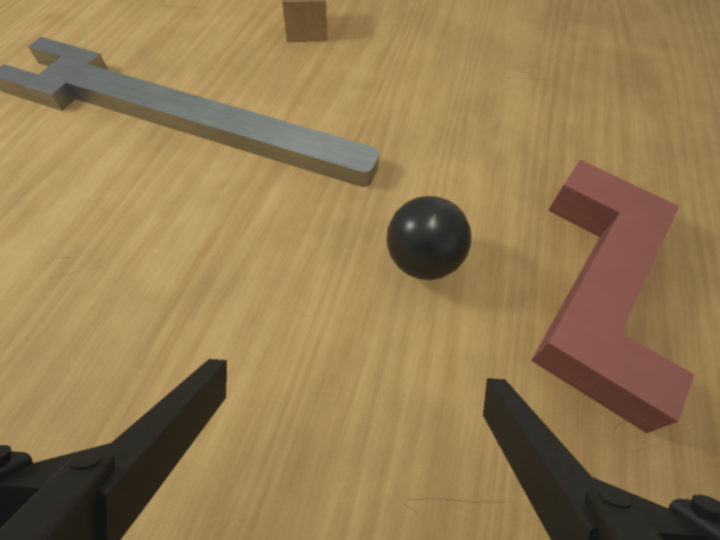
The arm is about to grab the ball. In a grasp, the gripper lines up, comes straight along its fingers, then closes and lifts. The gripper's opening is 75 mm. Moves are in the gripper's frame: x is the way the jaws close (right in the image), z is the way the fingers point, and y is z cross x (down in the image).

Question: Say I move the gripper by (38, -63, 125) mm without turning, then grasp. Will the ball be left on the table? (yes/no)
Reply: yes
